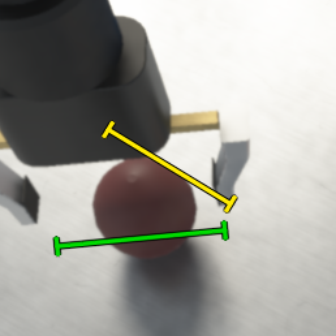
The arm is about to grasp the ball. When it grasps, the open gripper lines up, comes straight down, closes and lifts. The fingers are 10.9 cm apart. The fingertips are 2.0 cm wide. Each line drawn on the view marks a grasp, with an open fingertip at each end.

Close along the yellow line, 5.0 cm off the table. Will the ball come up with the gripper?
No
